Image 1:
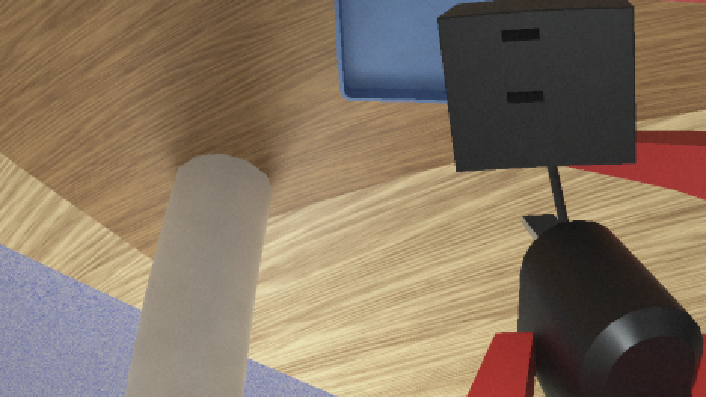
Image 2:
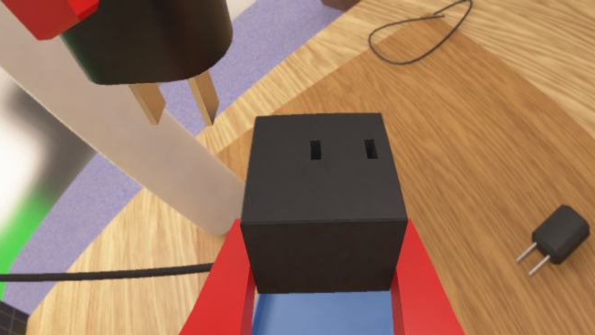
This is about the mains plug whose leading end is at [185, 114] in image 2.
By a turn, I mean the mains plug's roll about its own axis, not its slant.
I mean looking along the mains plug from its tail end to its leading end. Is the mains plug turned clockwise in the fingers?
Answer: Yes
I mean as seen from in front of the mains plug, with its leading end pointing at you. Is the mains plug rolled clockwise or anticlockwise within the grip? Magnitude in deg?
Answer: 7° anticlockwise
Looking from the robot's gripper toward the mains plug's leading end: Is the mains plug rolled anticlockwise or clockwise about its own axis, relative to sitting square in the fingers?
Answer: Clockwise
